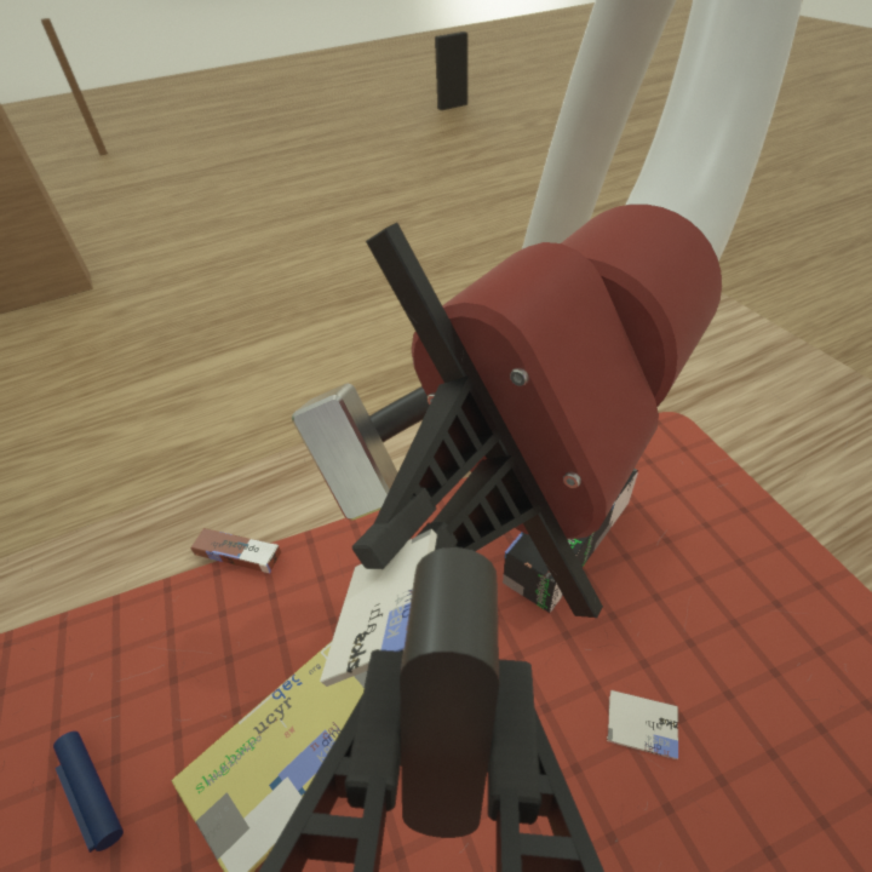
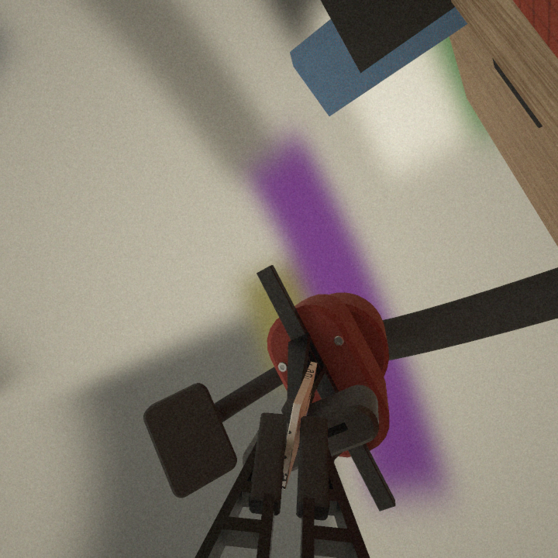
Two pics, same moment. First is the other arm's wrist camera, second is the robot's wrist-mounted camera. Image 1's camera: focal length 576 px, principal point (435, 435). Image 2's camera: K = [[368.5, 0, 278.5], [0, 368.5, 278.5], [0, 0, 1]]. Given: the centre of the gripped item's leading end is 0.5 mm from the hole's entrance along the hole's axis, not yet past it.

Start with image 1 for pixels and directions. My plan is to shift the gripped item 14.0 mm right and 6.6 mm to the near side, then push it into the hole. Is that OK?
No. Swing the gripped item's back end 2° left, pivoting on its leading end. Turn it 51° clockwise, as seen from its back end. Then make that move, and guide it straight in.
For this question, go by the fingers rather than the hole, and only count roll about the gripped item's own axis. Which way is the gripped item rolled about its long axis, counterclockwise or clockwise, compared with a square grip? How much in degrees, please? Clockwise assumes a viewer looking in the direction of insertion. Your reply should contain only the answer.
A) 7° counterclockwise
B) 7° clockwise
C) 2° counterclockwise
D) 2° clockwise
B
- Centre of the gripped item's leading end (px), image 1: (366, 667)
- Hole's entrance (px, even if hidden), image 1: (442, 658)
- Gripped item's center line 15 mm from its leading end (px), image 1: (381, 606)
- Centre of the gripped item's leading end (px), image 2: (307, 395)
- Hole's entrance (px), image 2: (314, 438)
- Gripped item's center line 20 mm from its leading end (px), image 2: (297, 424)
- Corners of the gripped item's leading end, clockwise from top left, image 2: (311, 361), (317, 362), (304, 428), (298, 426)
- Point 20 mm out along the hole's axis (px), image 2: (304, 472)
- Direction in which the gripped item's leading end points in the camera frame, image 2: [0.22, -0.11, 0.97]
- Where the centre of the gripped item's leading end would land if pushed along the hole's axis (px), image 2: (308, 394)
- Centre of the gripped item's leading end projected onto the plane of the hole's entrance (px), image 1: (366, 669)
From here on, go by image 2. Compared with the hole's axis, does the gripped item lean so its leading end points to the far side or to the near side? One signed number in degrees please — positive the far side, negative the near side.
-1
